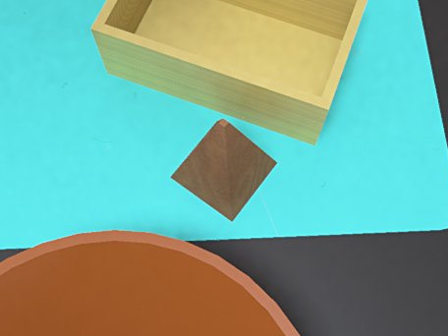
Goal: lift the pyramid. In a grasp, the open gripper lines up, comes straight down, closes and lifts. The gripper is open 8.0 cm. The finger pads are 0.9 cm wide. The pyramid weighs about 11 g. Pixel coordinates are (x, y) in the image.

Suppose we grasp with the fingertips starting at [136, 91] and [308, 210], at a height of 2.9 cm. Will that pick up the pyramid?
Yes
